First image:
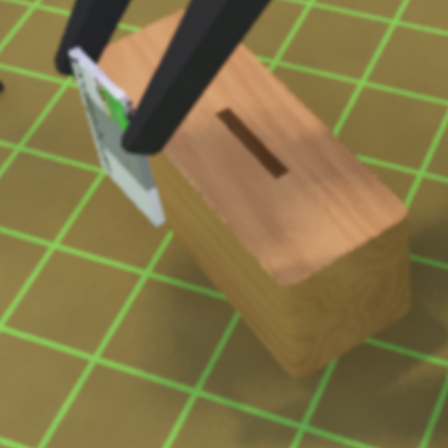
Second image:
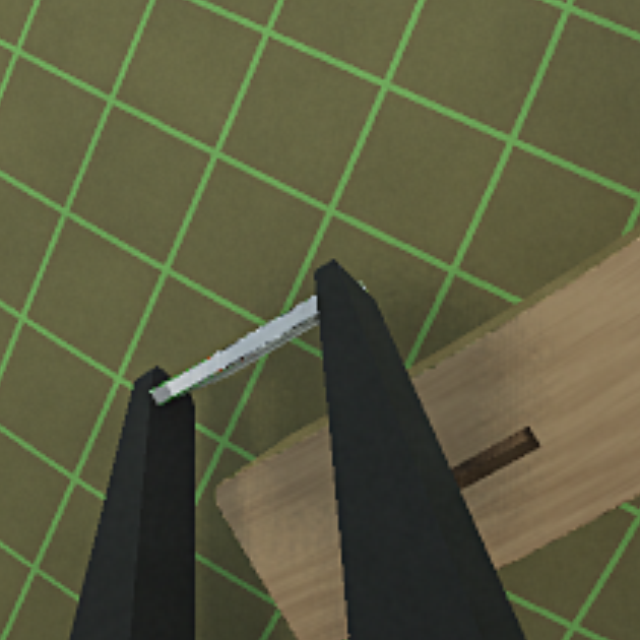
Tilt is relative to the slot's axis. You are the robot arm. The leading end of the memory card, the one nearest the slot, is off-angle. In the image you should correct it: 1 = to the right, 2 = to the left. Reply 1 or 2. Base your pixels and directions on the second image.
1
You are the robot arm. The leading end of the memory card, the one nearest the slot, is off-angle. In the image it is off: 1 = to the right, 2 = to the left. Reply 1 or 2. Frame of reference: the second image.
2
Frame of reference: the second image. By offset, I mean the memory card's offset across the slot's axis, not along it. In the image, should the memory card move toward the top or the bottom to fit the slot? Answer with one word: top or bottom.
bottom
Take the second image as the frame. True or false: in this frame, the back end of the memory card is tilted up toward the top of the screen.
True
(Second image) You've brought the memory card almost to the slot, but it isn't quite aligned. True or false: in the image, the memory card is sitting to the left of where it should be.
True
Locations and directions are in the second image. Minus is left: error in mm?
-23.1 mm
